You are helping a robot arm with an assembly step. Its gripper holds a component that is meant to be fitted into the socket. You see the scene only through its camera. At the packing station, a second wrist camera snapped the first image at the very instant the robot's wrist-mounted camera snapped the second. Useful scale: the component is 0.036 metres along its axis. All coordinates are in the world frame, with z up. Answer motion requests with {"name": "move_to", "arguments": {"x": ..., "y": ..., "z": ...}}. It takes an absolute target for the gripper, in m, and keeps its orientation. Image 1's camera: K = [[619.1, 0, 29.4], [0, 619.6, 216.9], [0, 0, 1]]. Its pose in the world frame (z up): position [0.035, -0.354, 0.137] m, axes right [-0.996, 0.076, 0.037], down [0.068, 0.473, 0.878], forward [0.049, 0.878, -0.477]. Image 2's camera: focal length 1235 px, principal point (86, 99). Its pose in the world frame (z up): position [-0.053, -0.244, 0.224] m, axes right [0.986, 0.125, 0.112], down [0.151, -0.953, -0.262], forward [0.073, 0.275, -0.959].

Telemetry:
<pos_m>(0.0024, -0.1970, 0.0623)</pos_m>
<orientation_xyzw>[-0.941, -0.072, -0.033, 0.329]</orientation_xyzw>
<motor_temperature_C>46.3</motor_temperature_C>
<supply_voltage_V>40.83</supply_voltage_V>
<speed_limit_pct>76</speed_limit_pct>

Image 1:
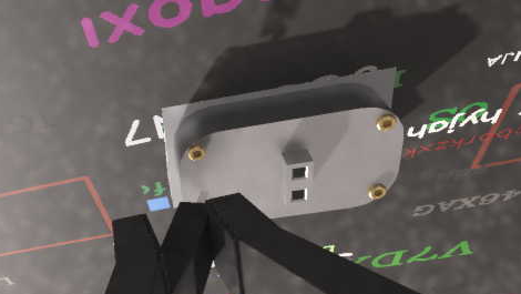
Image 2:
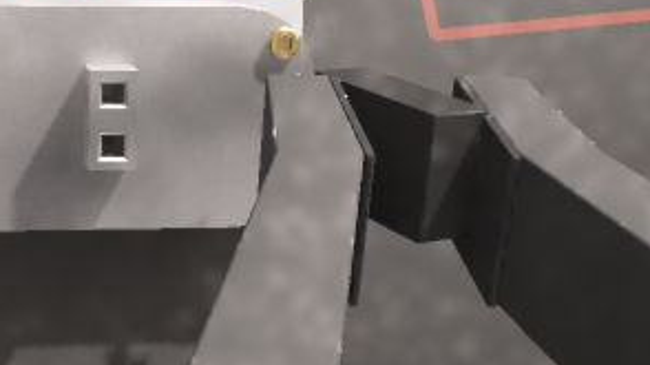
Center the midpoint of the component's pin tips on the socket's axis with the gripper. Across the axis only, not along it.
{"name": "move_to", "arguments": {"x": -0.0237, "y": -0.2032, "z": 0.0615}}

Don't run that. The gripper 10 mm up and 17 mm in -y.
{"name": "move_to", "arguments": {"x": 0.0024, "y": -0.2140, "z": 0.0723}}
